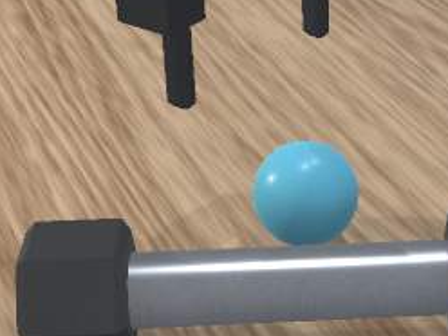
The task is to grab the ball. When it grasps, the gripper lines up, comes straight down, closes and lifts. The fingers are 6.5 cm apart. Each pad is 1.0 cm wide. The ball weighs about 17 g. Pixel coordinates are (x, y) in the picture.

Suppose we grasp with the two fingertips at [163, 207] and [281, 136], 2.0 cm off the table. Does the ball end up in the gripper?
No.
